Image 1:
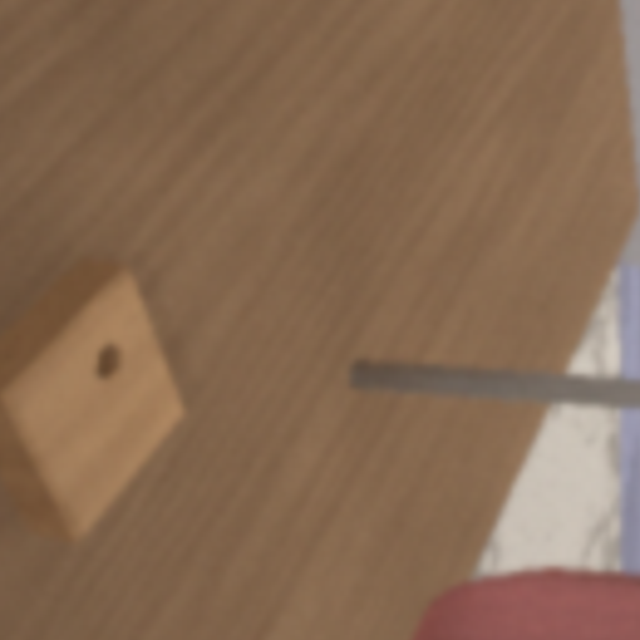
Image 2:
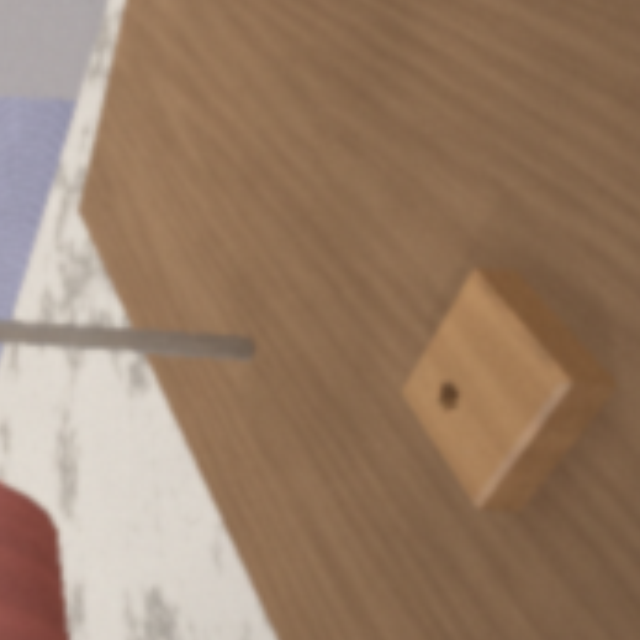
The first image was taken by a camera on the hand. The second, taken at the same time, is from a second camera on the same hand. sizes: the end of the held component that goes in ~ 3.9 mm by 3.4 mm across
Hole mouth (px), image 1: [110, 361]
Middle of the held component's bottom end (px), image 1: [353, 374]
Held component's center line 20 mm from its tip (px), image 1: [506, 385]
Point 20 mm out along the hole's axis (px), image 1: [257, 390]
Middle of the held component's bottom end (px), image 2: [251, 348]
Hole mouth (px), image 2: [447, 396]
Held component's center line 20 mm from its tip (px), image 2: [122, 339]
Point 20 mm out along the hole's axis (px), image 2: [320, 390]
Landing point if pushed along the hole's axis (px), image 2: [429, 356]
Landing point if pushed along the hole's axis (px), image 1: [147, 335]
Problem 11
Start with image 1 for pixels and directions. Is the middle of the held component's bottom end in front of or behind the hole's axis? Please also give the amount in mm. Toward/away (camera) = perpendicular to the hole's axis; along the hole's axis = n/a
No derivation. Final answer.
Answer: 5.8 mm behind
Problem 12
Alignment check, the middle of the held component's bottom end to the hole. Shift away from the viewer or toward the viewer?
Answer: Toward
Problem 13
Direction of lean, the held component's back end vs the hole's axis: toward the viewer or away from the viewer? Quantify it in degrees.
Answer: 1.3 degrees away
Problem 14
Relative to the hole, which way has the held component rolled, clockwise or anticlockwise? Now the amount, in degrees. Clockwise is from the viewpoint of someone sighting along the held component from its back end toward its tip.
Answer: Unclear from this view: probably between 11.0 degrees clockwise and 25.0 degrees anticlockwise. A closer look or another angle would help.
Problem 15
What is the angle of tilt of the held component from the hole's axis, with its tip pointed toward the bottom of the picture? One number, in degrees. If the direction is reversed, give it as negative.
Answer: 6.6
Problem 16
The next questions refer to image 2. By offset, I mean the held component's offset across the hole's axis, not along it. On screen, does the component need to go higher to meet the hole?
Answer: No
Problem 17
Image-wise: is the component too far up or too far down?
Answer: Too far up
